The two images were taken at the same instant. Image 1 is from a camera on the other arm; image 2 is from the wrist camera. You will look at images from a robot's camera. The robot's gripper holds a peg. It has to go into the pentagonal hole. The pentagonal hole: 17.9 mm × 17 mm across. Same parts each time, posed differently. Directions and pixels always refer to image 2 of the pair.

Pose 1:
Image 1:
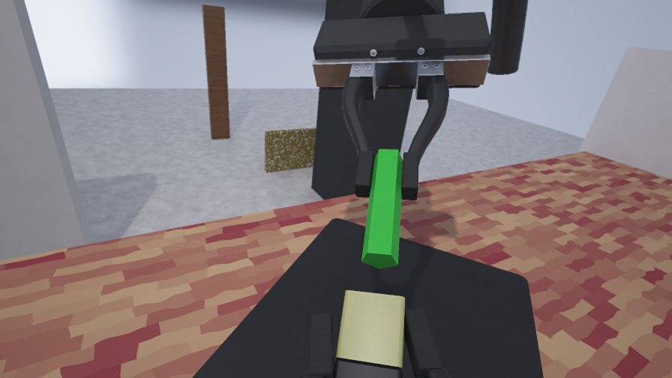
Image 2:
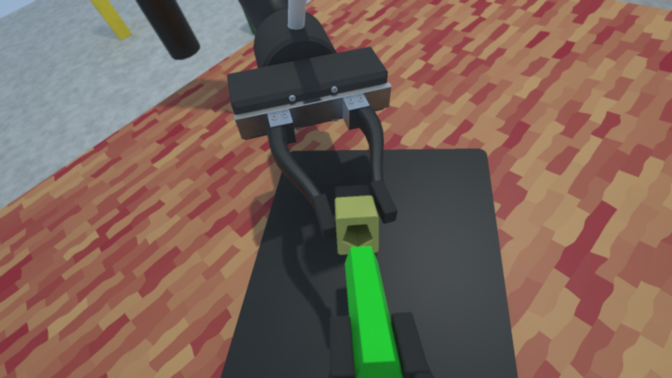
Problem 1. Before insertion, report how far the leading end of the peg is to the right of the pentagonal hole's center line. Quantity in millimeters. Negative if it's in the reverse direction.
0
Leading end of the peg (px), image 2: (361, 257)
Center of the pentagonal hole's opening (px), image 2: (357, 236)

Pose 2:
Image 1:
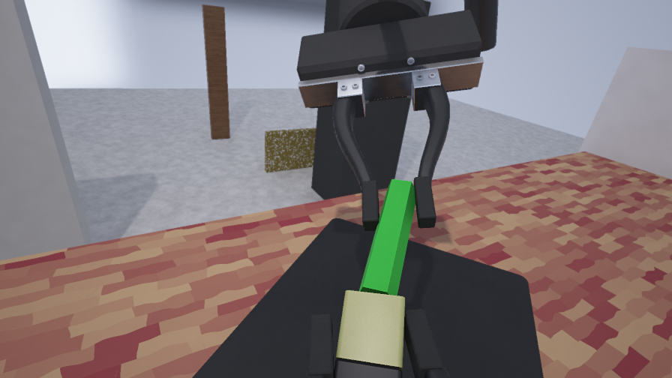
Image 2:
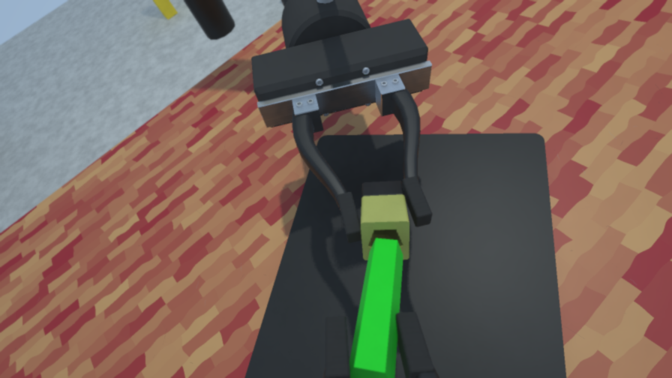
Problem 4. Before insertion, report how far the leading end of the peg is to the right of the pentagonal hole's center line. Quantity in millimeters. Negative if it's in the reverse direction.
0
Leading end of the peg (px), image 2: (386, 249)
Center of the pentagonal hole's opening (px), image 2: (385, 241)

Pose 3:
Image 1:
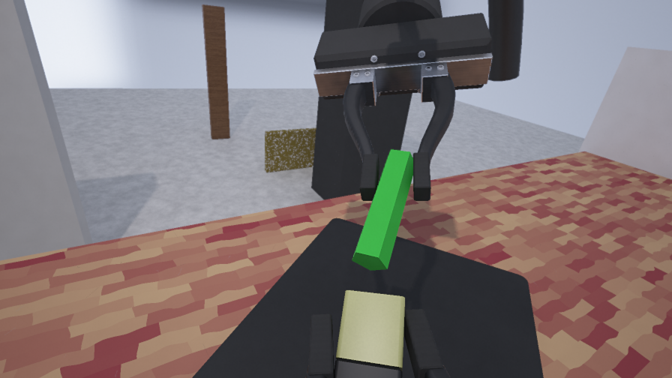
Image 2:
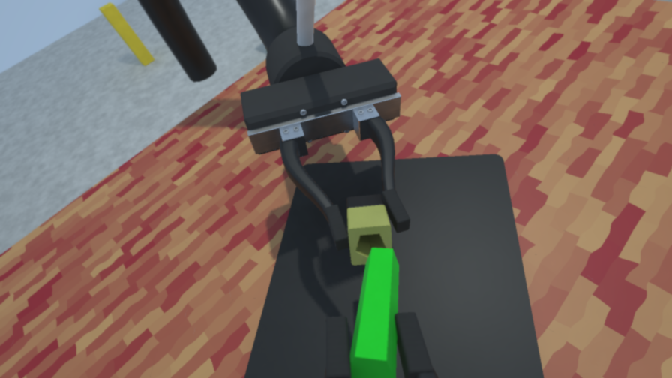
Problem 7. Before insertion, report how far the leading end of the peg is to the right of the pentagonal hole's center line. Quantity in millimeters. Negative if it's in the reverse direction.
5
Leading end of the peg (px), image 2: (382, 259)
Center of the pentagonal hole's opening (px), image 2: (370, 245)

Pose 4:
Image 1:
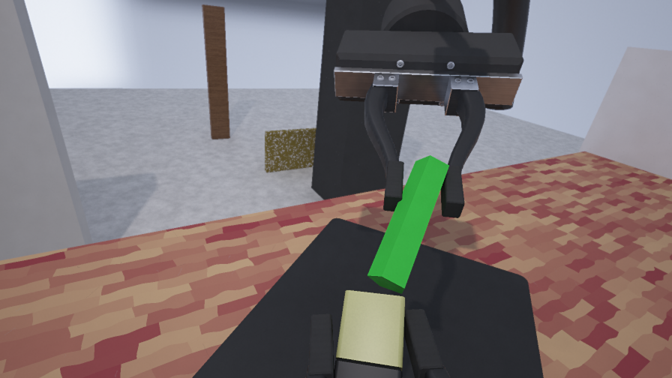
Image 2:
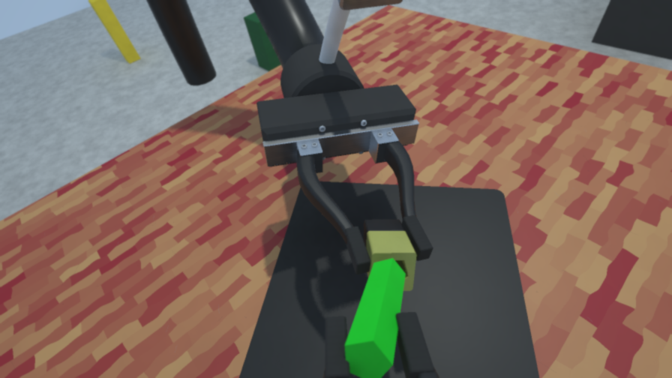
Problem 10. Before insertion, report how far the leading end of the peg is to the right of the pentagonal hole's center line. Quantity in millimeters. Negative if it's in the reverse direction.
-3
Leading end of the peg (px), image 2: (388, 272)
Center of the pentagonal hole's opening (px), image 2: (393, 272)

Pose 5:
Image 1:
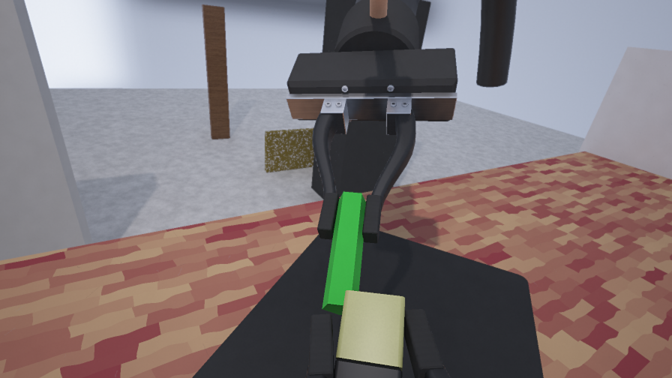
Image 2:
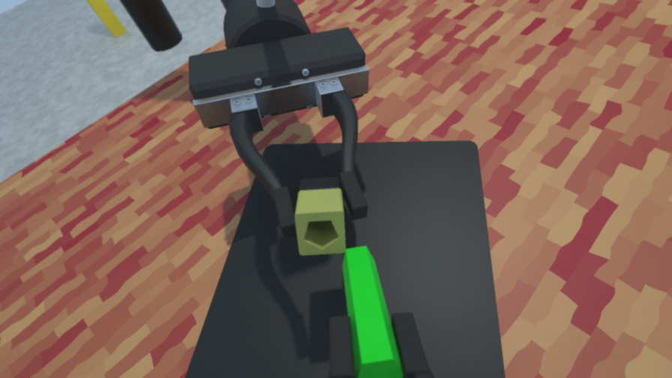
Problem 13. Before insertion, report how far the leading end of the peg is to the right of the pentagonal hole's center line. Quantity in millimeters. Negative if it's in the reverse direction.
18
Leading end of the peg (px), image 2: (357, 258)
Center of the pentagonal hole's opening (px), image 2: (320, 234)

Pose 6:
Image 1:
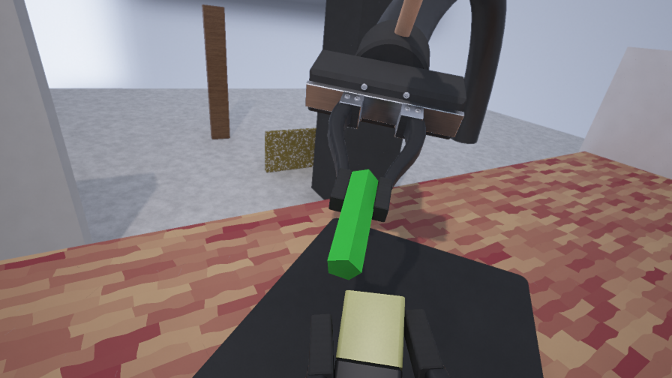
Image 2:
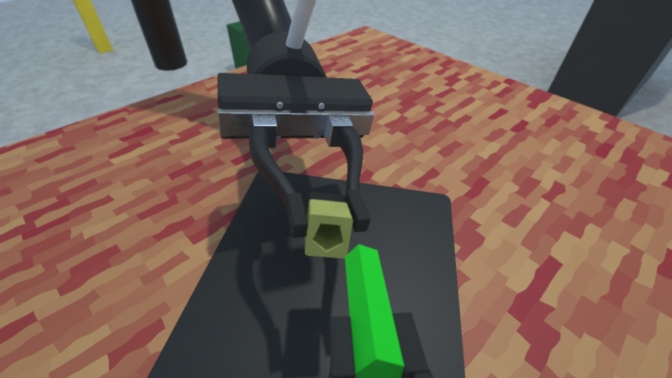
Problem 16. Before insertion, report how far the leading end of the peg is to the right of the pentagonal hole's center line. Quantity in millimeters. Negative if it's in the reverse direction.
15
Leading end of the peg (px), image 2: (362, 257)
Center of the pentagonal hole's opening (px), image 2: (328, 236)
